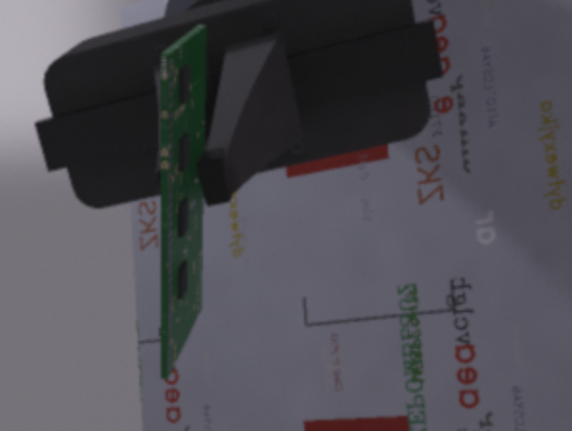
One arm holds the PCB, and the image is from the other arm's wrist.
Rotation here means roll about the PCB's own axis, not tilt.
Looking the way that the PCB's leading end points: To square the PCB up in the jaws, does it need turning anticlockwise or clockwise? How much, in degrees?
clockwise, 15°

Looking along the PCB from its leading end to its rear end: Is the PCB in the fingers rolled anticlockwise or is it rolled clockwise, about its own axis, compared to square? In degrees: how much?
clockwise, 15°
